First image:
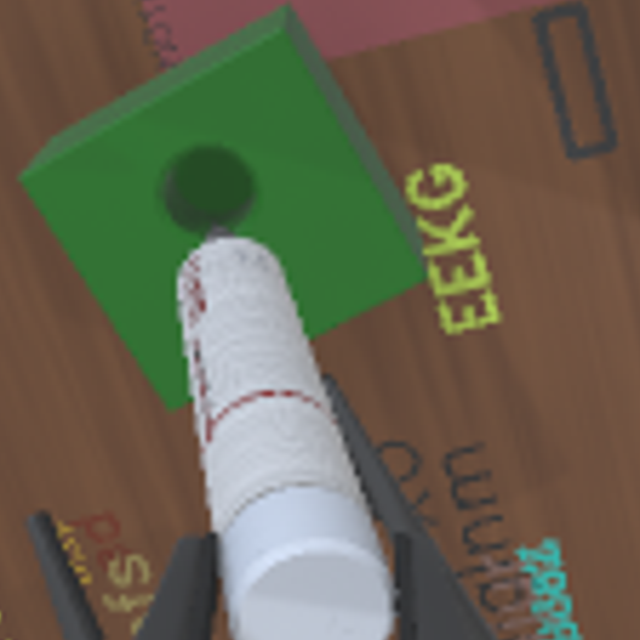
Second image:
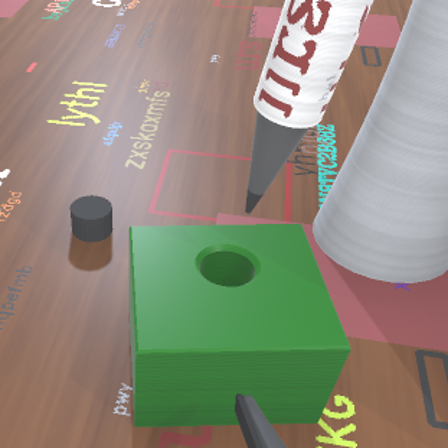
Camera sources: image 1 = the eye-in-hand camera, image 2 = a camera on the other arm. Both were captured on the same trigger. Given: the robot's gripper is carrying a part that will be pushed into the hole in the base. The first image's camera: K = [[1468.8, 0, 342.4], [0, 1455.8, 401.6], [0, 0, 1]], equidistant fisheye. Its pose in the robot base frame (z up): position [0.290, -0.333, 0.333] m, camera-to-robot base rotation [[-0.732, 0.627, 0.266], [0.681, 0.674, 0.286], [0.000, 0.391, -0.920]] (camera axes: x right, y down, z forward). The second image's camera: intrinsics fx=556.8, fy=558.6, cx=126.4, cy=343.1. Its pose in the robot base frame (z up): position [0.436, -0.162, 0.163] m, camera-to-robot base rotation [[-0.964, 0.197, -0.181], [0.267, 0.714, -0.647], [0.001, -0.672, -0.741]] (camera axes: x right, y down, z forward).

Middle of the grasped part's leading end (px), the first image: x=216, y=227
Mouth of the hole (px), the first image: x=208, y=195
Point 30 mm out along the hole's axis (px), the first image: x=194, y=236
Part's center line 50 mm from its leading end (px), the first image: x=239, y=320
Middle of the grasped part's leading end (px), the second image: x=248, y=211
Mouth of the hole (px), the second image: x=227, y=264
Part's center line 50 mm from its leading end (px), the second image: x=310, y=46
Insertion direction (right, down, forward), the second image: [0.00, 0.67, 0.74]
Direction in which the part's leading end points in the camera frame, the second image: [-0.13, 0.59, 0.79]
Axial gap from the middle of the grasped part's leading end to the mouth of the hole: 22.7 mm
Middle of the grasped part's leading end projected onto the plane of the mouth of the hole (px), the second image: x=237, y=268
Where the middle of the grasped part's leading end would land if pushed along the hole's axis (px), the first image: x=225, y=197
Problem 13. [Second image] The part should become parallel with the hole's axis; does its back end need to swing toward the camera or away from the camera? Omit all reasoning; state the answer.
Away
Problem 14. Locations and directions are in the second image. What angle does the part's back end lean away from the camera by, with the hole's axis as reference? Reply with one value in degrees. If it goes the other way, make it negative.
-4
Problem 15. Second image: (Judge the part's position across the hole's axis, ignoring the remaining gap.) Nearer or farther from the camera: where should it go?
farther
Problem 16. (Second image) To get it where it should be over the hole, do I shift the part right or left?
left
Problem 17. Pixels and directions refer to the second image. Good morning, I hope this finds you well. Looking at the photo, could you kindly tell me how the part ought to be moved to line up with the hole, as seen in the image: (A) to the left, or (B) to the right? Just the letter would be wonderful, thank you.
A
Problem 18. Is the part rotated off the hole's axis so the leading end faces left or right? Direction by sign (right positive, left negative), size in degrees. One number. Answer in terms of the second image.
-8
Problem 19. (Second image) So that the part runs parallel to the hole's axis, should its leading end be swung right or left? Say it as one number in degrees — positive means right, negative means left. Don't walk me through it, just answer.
8
